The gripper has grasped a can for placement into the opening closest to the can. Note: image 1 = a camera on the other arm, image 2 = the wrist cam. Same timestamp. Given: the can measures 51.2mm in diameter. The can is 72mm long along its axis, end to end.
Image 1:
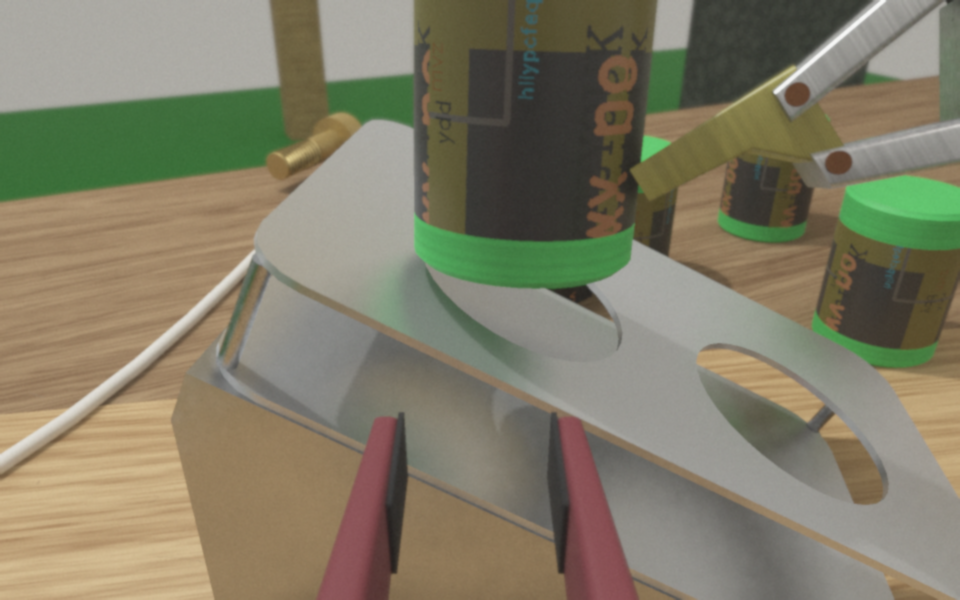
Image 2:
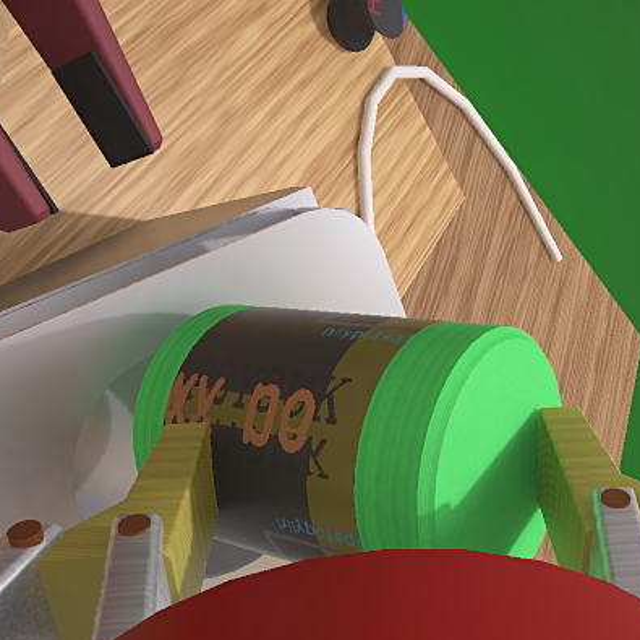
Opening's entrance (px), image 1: [524, 284]
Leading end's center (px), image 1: [521, 255]
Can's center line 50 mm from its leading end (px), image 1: [532, 34]
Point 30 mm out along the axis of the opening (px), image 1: [580, 189]
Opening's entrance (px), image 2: [206, 463]
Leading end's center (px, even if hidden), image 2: [224, 419]
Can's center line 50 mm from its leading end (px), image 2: [407, 452]
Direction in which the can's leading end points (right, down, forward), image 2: [-0.85, -0.11, 0.52]
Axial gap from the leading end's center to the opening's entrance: 12.6 mm
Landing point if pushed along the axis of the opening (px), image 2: [208, 407]
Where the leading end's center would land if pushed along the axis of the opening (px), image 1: [498, 296]
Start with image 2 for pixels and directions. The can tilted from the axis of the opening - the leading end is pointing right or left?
Left
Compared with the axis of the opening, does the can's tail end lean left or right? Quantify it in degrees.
Right, 26 deg
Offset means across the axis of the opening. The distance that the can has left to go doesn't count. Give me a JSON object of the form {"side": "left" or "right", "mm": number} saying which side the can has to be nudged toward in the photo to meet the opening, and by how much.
{"side": "left", "mm": 1.4}
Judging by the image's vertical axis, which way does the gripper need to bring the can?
Down
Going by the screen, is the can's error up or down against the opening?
The error is up on the screen.
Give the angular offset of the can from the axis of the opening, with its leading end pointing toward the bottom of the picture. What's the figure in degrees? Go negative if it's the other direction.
0
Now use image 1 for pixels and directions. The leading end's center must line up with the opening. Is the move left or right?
Right
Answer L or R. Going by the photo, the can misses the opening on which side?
L
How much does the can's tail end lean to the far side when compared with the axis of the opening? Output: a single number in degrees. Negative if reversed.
5
